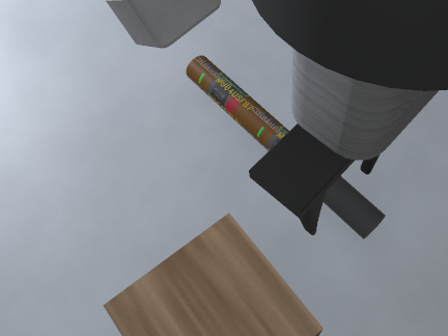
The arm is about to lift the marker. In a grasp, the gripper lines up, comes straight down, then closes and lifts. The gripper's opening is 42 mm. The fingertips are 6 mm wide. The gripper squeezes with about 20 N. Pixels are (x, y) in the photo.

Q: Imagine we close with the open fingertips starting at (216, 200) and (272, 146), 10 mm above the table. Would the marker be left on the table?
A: Yes.
